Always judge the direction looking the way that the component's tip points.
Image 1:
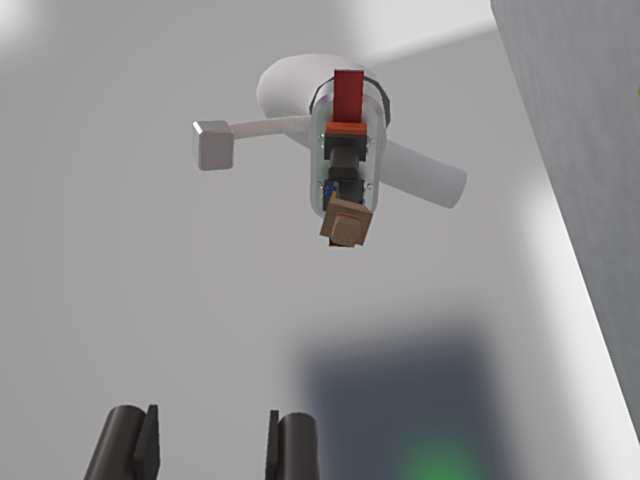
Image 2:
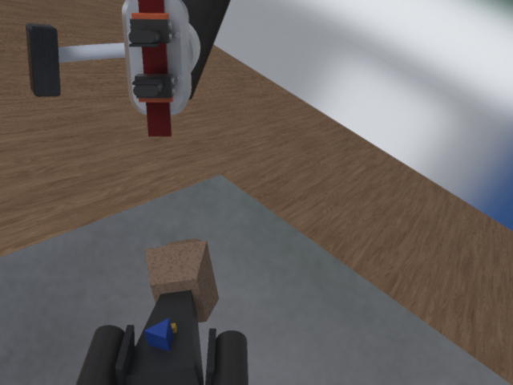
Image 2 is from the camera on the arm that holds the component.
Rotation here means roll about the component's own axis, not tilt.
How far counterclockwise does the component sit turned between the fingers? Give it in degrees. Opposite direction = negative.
13

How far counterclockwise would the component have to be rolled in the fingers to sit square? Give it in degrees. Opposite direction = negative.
-13
